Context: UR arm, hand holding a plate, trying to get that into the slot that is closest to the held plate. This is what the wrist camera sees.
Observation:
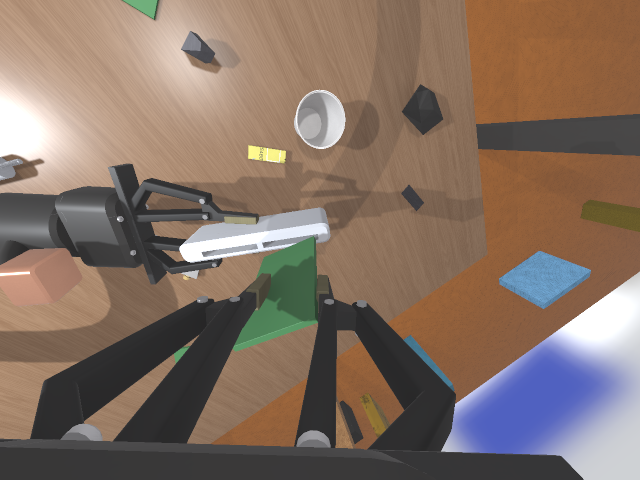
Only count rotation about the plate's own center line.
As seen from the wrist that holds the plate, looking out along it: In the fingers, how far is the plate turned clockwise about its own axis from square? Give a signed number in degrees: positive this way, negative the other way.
-26

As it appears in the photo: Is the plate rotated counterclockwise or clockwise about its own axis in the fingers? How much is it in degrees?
26° counterclockwise

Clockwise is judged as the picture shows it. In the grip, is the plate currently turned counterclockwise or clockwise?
counterclockwise

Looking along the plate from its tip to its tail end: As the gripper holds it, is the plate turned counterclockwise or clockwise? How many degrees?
26° clockwise
